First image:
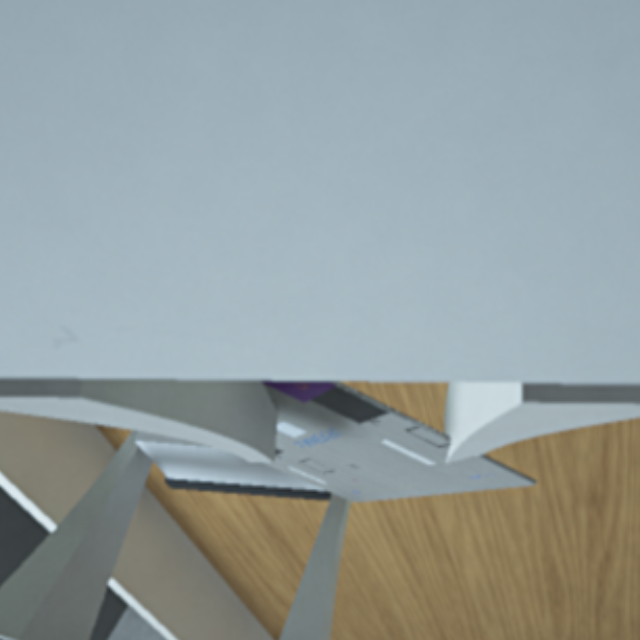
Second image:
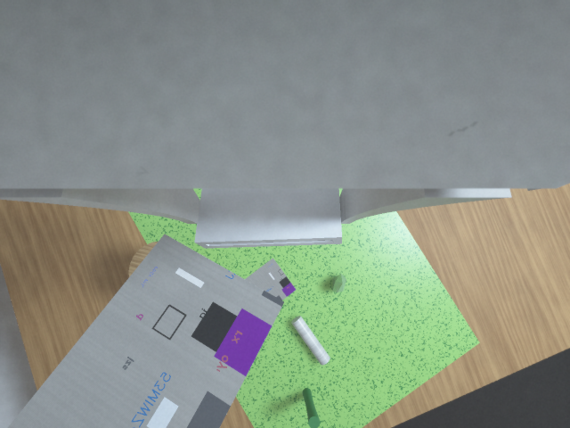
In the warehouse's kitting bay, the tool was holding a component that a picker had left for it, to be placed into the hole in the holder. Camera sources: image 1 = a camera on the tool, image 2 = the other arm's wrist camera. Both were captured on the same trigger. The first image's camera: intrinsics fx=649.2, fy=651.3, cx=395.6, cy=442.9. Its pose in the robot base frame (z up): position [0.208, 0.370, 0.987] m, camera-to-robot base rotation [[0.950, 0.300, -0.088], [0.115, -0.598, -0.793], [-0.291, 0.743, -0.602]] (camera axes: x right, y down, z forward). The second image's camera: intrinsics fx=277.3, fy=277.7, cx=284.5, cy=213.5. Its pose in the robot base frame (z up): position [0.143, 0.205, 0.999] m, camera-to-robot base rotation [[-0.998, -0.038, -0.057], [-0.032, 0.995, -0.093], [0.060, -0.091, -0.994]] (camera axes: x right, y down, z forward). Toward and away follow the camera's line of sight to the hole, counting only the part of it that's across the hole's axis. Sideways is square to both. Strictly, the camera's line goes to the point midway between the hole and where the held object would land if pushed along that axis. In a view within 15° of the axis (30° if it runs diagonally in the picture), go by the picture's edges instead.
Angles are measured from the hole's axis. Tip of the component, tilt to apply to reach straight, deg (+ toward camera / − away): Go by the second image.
3°
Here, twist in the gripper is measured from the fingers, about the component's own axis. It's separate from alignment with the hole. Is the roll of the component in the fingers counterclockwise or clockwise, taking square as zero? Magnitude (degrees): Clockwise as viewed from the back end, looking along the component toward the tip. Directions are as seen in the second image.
20 deg clockwise
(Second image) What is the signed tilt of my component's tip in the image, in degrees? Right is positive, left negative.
28°
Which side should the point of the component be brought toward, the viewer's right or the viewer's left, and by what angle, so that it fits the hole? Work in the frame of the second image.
The viewer's left, 28°
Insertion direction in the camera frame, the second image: [0.01, -0.93, 0.36]
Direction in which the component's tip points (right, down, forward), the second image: [0.47, -0.78, 0.42]
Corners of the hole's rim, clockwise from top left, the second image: (208, 244), (330, 240), (330, 241), (210, 245)
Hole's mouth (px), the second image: (267, 243)
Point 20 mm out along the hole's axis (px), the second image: (265, 290)
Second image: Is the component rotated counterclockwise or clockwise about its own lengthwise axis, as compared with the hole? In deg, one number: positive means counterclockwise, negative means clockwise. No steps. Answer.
-13
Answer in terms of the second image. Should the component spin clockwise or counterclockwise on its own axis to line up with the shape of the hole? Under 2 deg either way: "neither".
Counterclockwise
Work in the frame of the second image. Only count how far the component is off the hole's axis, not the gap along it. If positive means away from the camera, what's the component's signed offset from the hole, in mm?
-9 mm
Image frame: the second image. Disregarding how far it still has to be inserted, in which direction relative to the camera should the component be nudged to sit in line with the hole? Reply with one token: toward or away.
away
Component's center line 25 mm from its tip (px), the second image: (181, 329)
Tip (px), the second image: (222, 266)
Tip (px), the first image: (272, 465)
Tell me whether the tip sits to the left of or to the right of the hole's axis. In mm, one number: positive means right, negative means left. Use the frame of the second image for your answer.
-18
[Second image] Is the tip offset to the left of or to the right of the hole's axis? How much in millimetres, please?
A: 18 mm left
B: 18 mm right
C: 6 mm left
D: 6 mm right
A
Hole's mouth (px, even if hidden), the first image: (240, 433)
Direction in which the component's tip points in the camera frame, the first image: [-0.44, 0.12, 0.89]
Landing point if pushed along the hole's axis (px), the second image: (225, 235)
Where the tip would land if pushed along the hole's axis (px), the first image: (279, 479)
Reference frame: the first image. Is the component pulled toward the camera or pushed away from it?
pulled
